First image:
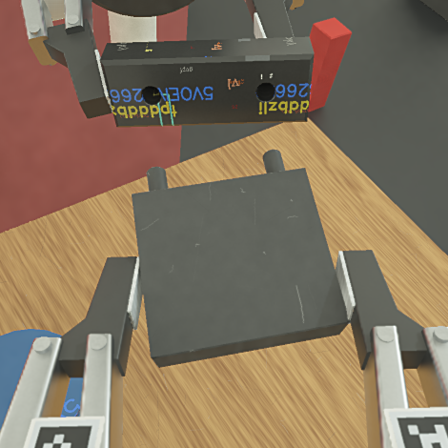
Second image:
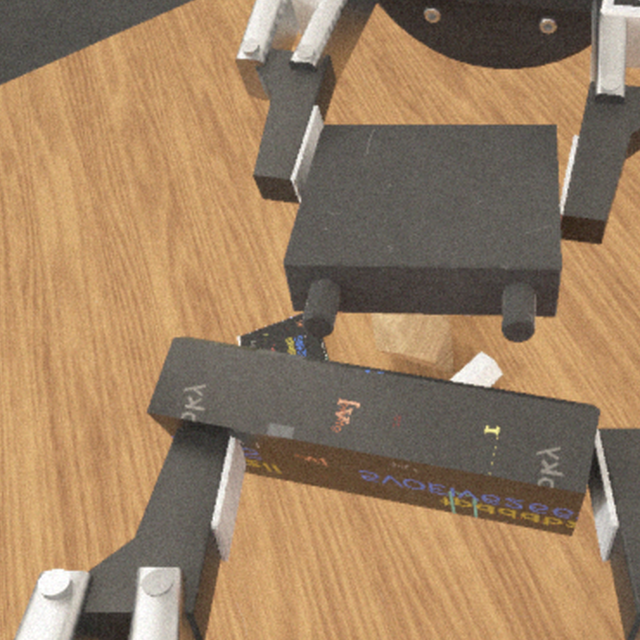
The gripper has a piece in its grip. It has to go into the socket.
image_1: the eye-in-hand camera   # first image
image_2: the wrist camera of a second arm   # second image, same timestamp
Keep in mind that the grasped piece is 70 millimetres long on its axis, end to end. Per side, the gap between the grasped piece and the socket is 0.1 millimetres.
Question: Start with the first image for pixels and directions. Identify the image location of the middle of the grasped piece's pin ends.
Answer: (214, 162)
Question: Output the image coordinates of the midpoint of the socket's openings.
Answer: (208, 94)
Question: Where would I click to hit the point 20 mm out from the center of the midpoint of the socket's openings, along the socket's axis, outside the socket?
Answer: (207, 122)
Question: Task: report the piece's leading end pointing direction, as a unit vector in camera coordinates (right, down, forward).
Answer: [-0.19, -0.91, 0.36]
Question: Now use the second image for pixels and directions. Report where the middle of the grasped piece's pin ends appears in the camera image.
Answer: (416, 329)
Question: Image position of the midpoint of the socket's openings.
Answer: (390, 397)
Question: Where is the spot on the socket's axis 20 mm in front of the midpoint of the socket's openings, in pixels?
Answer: (414, 304)
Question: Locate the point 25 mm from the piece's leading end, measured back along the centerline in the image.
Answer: (425, 255)
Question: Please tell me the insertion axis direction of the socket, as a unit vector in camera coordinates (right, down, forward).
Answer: [-0.23, 0.93, -0.29]
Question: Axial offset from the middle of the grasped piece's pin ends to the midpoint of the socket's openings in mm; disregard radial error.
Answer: 22.4 mm
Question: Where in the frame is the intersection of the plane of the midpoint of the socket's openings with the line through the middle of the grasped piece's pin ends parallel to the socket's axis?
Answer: (391, 426)
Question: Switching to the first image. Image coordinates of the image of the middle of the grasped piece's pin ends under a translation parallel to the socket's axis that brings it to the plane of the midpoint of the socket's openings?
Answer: (215, 129)
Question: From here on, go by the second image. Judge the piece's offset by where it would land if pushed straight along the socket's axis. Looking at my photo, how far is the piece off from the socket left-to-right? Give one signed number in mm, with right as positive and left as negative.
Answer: +1.7 mm
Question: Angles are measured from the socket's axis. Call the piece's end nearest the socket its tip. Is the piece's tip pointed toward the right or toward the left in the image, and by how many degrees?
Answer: Toward the right, 5°
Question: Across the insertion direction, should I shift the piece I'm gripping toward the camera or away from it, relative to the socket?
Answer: I should shift it toward the camera.
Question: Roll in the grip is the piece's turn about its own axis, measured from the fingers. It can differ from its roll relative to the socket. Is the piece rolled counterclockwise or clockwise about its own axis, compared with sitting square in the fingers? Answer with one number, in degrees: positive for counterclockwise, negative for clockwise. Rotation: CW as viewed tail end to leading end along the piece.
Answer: -2
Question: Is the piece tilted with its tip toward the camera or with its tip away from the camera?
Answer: It's tilted 20° with its tip toward the camera.
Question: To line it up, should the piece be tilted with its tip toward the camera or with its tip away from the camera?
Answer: Tilt it 20° with its tip away from the camera.
